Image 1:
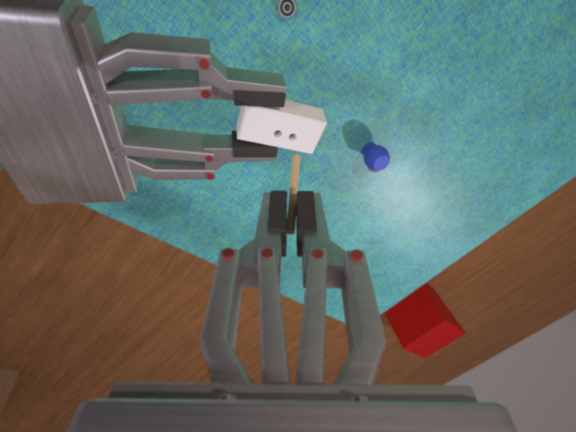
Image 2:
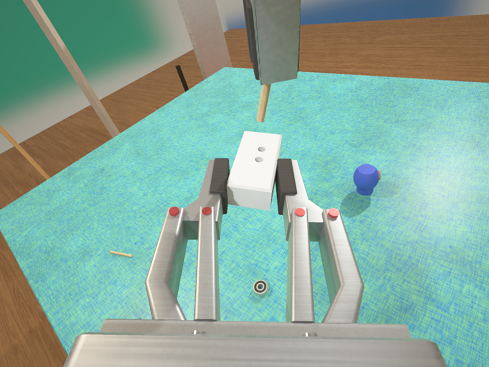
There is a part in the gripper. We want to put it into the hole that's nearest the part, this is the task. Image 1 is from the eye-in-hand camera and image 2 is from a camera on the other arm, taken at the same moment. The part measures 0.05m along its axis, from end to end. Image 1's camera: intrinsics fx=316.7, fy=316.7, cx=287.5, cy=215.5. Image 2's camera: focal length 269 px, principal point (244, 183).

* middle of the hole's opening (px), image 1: (292, 137)
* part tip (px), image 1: (296, 157)
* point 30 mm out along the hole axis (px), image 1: (299, 170)
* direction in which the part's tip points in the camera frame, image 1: [0.07, -0.81, 0.58]
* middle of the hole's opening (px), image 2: (261, 149)
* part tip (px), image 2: (260, 119)
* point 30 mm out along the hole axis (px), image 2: (263, 102)
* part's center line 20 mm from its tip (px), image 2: (266, 87)
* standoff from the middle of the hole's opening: 20.6 mm
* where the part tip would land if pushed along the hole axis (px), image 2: (259, 150)
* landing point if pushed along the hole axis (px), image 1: (291, 135)
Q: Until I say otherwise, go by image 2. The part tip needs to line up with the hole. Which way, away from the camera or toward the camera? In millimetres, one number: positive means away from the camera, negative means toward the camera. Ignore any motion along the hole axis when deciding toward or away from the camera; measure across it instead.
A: 0.9
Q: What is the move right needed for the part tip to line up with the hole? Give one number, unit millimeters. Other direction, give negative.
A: 1.3
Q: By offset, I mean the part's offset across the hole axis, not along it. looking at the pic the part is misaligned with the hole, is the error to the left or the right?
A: to the left
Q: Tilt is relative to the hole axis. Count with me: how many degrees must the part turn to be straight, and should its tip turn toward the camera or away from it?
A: 9.8 degrees, toward the camera.
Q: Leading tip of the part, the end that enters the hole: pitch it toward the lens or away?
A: Toward the lens
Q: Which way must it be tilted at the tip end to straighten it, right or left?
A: right
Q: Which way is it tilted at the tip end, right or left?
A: left
